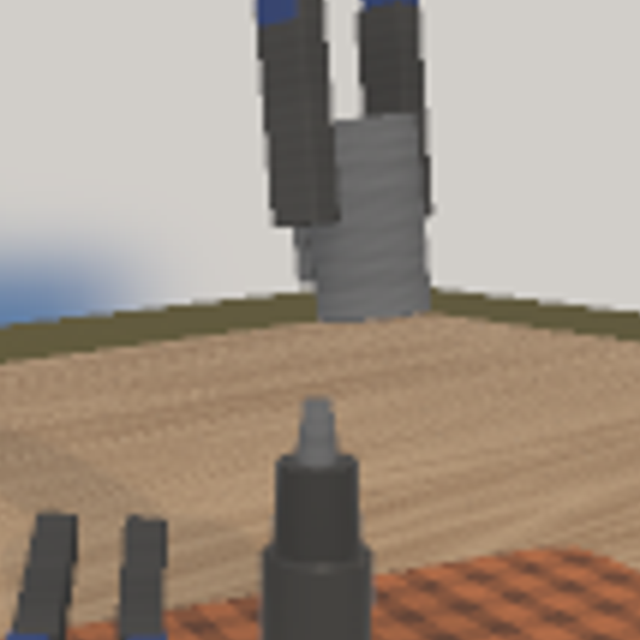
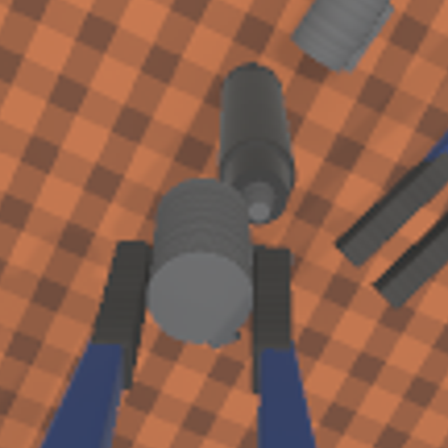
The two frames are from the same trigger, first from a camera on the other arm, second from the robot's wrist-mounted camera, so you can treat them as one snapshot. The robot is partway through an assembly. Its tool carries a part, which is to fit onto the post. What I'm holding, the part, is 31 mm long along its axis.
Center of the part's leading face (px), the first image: [374, 315]
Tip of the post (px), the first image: [317, 399]
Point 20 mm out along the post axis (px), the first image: [318, 273]
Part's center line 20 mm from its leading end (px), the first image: [363, 190]
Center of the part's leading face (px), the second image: [203, 219]
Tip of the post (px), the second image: [259, 212]
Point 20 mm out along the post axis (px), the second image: [261, 246]
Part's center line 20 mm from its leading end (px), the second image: [201, 268]
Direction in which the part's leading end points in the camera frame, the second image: [-0.07, -0.42, 0.90]
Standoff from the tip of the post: 12.3 mm
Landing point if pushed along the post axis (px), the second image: [204, 199]
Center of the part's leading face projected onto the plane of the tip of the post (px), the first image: [373, 390]

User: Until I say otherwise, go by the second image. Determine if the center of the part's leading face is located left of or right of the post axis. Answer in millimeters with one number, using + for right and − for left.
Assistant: -11.5

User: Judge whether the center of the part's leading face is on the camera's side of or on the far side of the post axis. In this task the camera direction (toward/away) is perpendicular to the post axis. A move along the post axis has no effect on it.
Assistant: Camera's side

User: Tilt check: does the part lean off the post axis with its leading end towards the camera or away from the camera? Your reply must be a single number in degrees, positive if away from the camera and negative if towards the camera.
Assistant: -6.9

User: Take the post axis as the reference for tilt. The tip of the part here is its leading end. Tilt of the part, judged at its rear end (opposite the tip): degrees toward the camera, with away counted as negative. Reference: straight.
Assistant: -6.9°

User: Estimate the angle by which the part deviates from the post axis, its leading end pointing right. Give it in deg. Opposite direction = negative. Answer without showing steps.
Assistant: -0.7

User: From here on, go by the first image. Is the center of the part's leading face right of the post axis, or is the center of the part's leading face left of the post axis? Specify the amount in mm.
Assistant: 9.0 mm right
